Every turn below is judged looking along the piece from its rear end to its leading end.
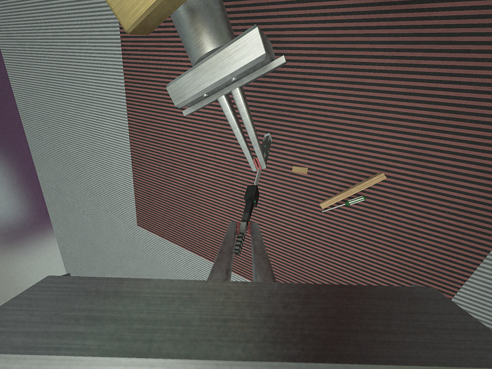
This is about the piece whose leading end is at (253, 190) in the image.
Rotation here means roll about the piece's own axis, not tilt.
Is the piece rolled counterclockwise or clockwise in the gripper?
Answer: Counterclockwise
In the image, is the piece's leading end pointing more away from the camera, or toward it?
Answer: Away
